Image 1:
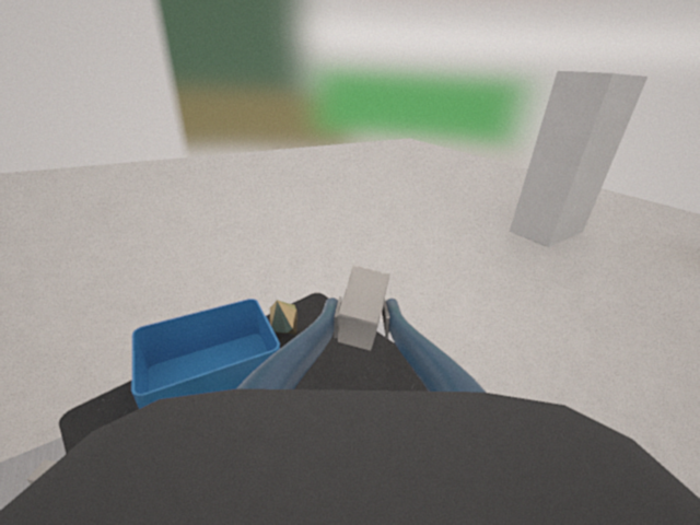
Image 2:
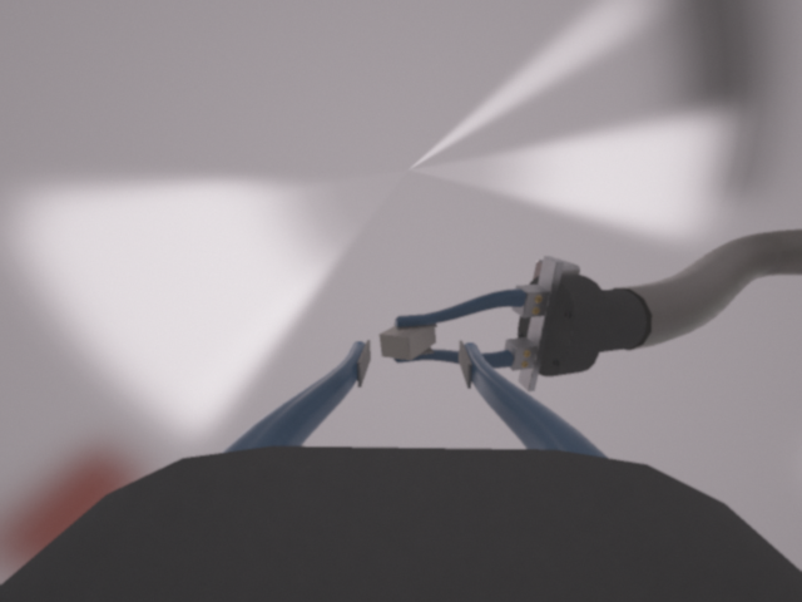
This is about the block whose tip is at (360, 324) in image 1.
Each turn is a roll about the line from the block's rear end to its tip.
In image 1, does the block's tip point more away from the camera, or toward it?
away

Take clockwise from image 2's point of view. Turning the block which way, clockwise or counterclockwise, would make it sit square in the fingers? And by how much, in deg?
clockwise, 13.6°
